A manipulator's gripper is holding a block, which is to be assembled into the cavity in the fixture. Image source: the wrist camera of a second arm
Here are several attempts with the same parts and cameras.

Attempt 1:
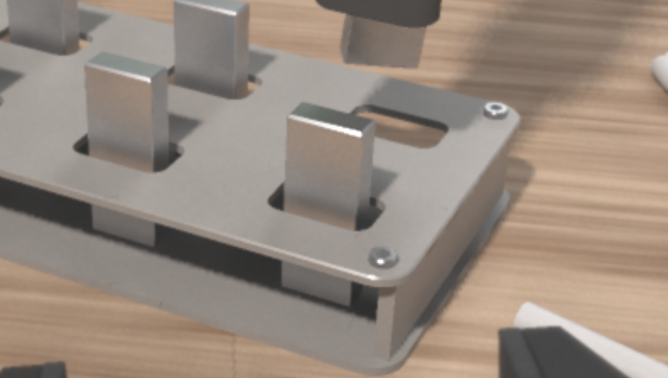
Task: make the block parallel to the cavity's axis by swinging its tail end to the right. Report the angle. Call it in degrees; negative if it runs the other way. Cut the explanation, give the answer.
-6
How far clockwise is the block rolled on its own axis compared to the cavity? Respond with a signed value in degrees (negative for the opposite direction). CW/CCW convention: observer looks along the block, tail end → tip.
-31
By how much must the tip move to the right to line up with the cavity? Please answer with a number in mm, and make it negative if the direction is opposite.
+4.3
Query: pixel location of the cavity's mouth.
(395, 126)

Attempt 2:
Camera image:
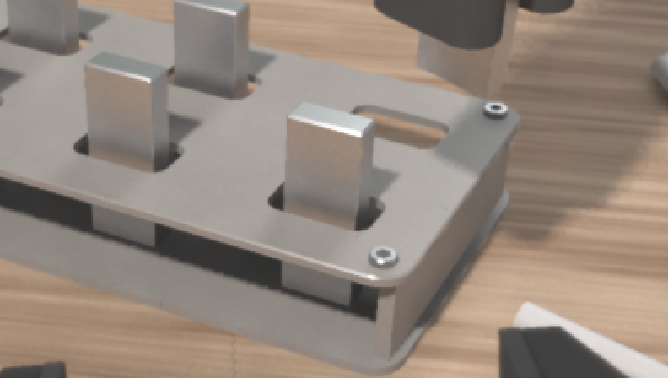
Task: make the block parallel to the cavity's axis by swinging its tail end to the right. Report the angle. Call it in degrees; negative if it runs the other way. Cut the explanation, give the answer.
-2
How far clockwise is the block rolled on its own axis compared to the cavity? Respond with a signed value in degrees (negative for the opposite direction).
+13
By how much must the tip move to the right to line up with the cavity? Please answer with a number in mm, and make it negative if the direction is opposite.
-10.9
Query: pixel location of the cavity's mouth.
(395, 126)

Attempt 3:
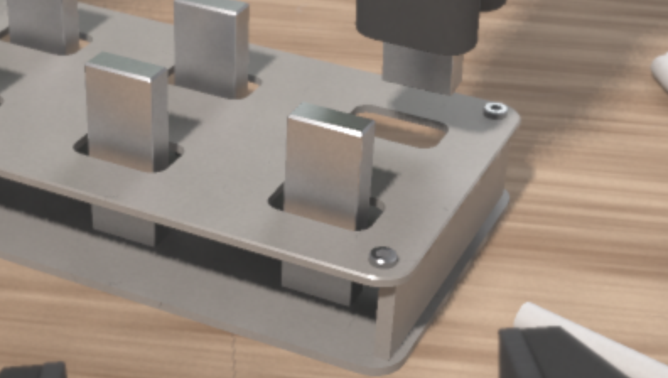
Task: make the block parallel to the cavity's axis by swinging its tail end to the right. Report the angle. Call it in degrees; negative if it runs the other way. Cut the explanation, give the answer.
+2
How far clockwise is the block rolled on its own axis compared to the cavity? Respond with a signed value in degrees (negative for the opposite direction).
0
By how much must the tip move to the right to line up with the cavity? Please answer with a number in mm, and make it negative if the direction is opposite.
-4.5
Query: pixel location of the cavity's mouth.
(395, 126)

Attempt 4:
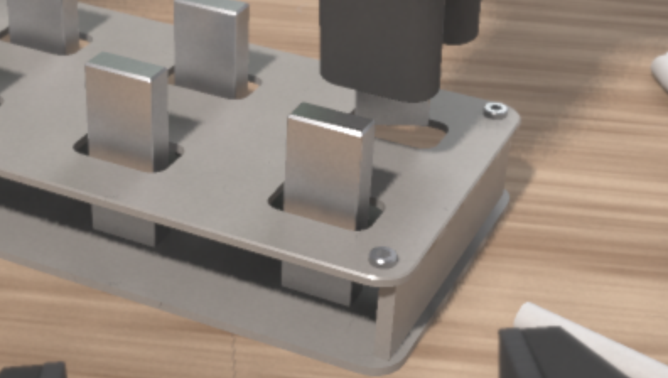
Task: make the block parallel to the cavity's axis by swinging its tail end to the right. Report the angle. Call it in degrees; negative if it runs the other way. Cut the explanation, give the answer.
+2
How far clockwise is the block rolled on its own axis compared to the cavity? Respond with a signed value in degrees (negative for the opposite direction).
-21
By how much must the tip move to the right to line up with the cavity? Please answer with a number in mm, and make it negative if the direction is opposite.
+0.8
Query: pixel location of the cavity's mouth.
(395, 126)

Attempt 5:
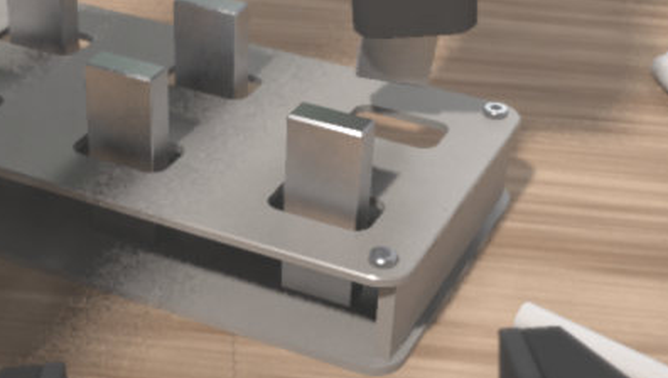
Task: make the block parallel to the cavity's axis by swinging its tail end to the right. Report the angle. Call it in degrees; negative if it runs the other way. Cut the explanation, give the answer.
-7
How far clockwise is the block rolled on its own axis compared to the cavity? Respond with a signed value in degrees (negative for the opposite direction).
-23
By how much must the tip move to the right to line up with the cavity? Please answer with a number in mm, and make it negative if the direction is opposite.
+1.7
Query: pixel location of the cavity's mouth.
(395, 126)

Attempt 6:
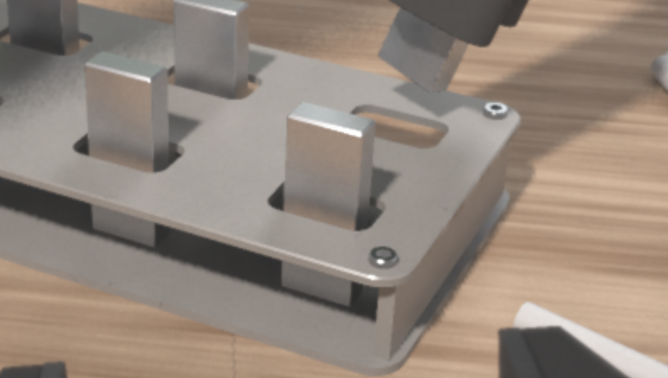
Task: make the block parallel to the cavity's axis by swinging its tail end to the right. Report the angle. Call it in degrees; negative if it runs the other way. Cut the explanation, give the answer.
-19
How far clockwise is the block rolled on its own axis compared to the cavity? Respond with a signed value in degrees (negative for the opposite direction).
+17
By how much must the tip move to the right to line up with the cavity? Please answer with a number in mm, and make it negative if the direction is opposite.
-2.2
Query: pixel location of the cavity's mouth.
(395, 126)

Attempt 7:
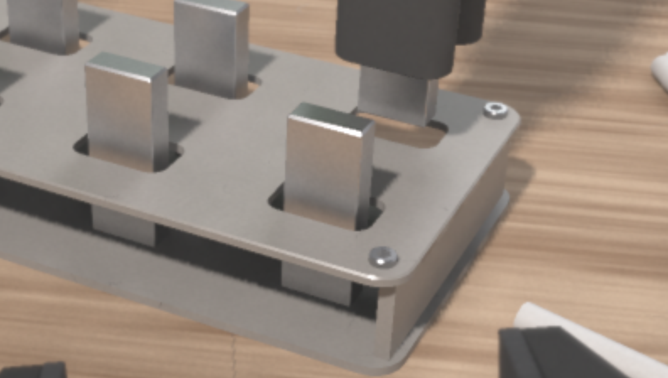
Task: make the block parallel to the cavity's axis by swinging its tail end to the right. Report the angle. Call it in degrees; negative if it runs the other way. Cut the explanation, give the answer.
0
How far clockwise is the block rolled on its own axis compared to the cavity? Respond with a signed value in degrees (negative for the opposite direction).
0
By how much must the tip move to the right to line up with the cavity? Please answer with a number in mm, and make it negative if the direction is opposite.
0.0
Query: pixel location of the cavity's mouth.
(395, 126)

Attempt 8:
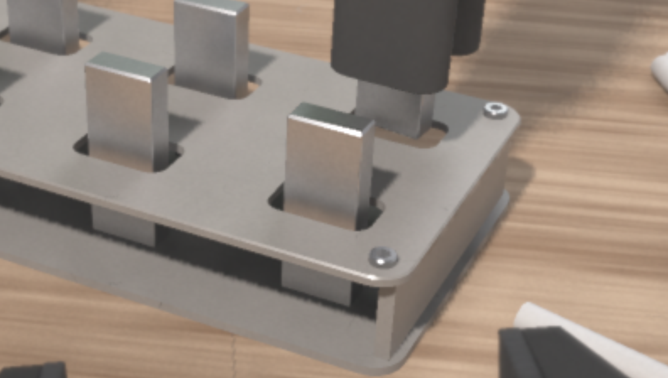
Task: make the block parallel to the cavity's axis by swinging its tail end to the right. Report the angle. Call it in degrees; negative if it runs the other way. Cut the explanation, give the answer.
0
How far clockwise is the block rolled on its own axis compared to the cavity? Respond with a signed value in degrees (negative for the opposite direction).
+7
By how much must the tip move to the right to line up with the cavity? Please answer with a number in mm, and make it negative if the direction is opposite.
+0.5
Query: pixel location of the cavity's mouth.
(395, 126)
